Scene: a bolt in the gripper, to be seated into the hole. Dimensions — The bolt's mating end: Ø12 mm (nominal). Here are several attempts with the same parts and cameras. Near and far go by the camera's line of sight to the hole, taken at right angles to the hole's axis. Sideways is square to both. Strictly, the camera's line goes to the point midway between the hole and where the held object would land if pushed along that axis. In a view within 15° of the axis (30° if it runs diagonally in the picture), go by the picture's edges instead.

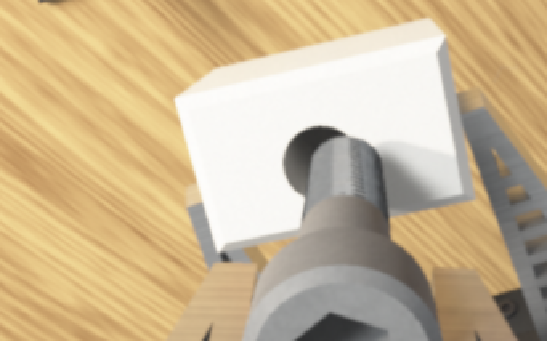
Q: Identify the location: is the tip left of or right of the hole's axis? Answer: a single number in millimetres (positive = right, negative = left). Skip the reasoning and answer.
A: +4
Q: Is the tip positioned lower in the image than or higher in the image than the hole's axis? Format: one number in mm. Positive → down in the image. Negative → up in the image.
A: 0
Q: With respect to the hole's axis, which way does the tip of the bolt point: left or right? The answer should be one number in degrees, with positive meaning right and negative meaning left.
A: -1
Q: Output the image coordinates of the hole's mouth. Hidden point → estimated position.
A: [321, 164]
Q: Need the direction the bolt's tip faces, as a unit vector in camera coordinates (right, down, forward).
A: [0.06, -0.34, 0.94]

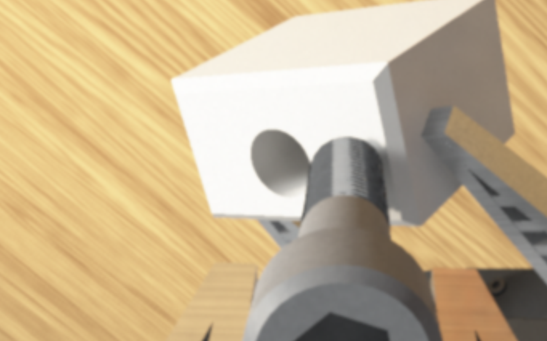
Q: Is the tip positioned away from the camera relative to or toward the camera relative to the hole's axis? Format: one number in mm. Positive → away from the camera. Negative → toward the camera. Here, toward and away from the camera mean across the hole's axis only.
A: -14
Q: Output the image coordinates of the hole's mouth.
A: [280, 163]
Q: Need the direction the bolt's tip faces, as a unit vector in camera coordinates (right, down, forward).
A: [0.06, -0.34, 0.94]

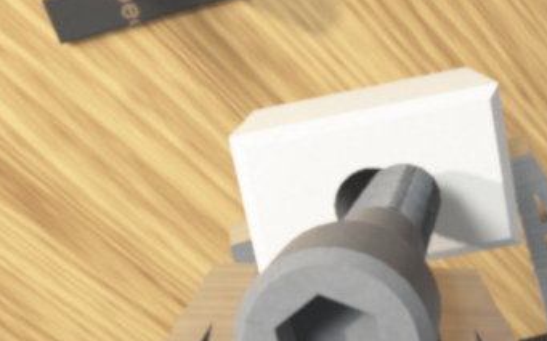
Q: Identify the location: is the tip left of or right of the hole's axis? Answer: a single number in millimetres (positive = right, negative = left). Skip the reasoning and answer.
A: +5
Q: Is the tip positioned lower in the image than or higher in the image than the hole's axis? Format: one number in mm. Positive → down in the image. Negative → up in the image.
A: -3
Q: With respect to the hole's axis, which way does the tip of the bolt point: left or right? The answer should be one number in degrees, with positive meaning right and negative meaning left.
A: +9
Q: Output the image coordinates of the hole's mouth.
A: [372, 205]
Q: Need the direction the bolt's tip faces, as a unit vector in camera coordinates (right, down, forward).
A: [0.22, -0.26, 0.94]

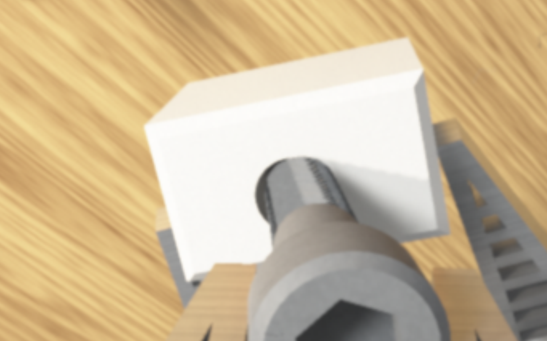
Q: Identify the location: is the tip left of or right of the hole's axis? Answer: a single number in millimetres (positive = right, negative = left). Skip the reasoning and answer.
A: +1
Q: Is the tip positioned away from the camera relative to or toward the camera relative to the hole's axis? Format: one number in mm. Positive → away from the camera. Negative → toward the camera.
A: -1
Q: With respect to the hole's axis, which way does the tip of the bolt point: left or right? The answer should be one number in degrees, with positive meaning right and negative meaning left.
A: -6
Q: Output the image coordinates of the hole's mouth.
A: [294, 196]
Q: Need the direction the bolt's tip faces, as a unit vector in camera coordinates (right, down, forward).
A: [-0.06, -0.28, 0.96]

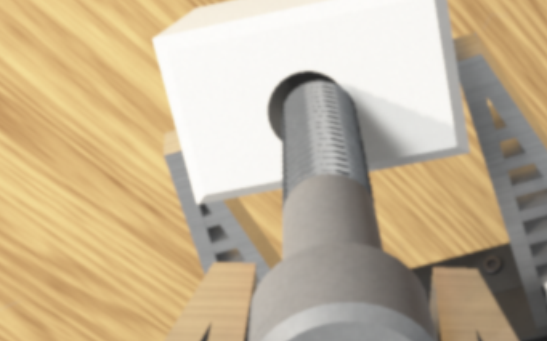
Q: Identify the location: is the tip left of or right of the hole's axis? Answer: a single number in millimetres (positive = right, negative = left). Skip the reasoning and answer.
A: +2
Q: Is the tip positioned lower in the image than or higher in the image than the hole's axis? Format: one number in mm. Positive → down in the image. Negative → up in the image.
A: 0
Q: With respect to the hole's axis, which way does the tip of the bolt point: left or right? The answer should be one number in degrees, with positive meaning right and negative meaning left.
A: -4
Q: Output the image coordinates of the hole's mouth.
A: [308, 112]
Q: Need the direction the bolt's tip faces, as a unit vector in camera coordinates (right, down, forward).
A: [-0.01, -0.51, 0.86]

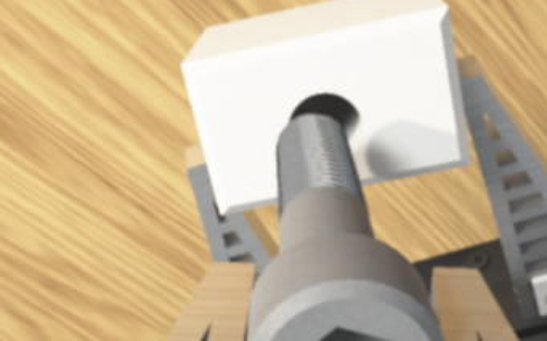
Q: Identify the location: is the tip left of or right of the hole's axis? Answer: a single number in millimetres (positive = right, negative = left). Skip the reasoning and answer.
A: -2
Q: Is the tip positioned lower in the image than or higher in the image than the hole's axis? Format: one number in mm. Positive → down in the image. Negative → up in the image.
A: 0
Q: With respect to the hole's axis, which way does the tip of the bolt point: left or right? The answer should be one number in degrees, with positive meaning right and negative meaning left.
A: -3
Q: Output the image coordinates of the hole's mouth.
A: [325, 129]
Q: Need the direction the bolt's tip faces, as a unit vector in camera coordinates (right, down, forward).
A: [-0.03, -0.41, 0.91]

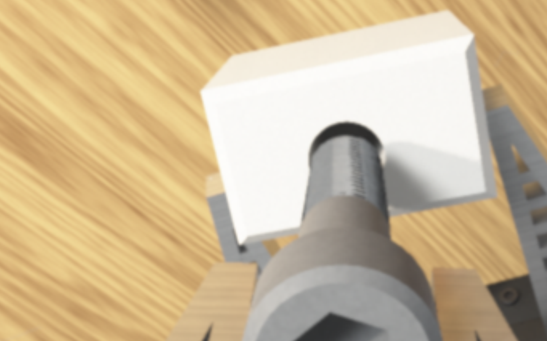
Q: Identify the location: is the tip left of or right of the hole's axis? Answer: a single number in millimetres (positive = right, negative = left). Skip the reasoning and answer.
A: 0
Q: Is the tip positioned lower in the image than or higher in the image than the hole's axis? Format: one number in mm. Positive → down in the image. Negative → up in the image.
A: 0
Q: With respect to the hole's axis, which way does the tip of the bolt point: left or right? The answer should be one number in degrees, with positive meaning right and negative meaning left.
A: 0
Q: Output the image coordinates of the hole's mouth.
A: [346, 159]
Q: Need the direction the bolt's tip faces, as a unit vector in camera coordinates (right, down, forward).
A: [0.06, -0.34, 0.94]

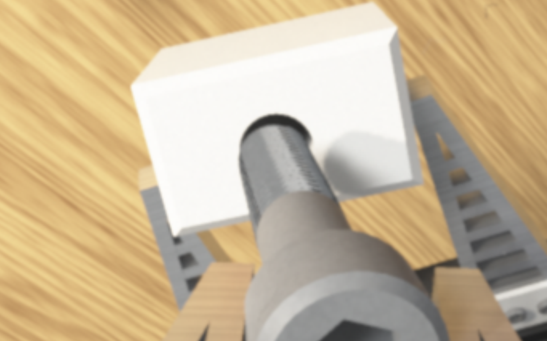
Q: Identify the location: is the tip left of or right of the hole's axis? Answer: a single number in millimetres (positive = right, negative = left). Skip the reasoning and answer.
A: 0
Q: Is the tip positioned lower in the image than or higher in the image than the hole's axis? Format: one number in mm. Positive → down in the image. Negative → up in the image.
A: -1
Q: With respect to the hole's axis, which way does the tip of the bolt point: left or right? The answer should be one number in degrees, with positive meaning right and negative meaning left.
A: -7
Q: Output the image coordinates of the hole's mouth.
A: [276, 150]
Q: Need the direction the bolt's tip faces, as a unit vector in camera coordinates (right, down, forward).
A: [-0.13, -0.38, 0.92]
